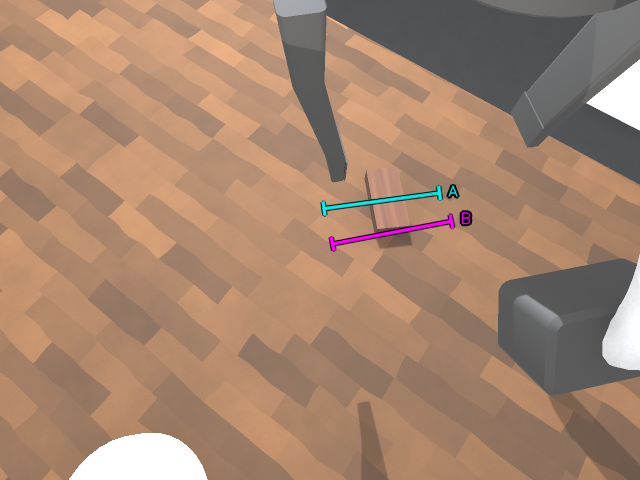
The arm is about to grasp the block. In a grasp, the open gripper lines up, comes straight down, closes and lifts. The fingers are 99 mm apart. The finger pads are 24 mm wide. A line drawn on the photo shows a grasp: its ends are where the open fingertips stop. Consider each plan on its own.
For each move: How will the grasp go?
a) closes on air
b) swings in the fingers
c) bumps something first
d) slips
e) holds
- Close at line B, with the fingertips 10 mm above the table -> e
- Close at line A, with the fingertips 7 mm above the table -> e
